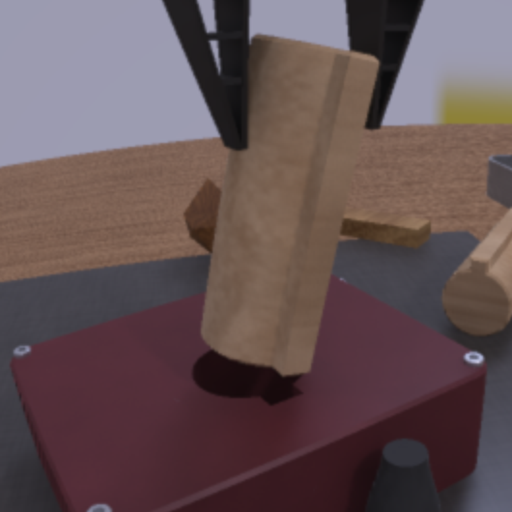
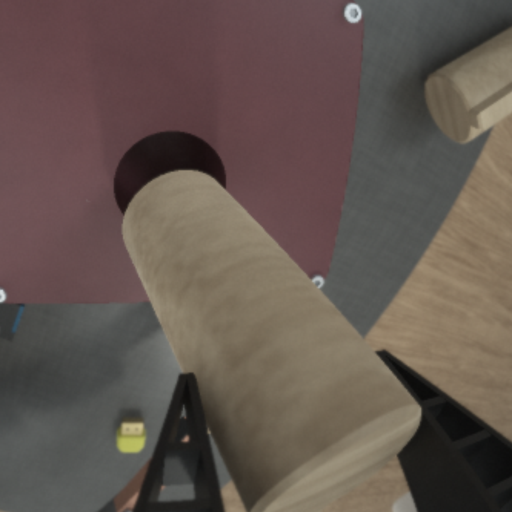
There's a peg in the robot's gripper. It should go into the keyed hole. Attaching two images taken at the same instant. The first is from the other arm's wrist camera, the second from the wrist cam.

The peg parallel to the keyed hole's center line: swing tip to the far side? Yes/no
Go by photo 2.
yes
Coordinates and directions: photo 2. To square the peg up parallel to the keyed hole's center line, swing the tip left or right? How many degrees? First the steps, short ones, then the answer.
Tip at (176, 220)
50 mm back along its center line: (261, 347)
If it were straight, that would be at (206, 343)
The difference has a component of 53.7 px right
At about 5.33 px/mm, that's 53.7 / 5.33 = 10.1 mm
Its back end leans asin(10.1 / 50) = 12° that way, so its tip points left
=> right, 12°
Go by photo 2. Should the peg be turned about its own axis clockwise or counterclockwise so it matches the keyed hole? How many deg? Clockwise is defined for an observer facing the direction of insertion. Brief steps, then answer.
Across its tip, its midline runs from (125, 227) to (222, 213)
Matched to the keyed hole, that would run from (125, 227) to (222, 213)
So it's rolled about 0°
=> 0°
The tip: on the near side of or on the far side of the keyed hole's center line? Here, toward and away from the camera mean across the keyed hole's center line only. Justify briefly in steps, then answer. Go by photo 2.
Photo 2: tip at (176, 220), keyed hole at (170, 186)
Photo 1: tip at (256, 341), keyed hole at (248, 366)
Let g be the gap along the axis, d the offset away from photo 2's camera, and s the offset to the right in photo 2
s ≈ -1.1 mm
In photo 2 it looks 9.6 mm out along the axis: 0.39 g + 0.92 d + 0.01 s = 9.6
In photo 1 it looks 6.6 mm out along the axis: 0.87 g - 0.38 d + 0.32 s = 6.6
Solving: g = 10.6 mm, d = 6.0 mm
=> far side
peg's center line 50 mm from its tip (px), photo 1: (290, 164)
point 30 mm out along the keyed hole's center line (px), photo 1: (239, 270)
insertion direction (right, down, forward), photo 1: [0.00, 0.87, 0.50]
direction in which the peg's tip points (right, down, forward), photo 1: [-0.23, 0.88, 0.42]
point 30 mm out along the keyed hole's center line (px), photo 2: (184, 234)
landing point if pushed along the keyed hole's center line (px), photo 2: (171, 204)
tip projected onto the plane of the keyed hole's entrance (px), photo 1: (260, 374)
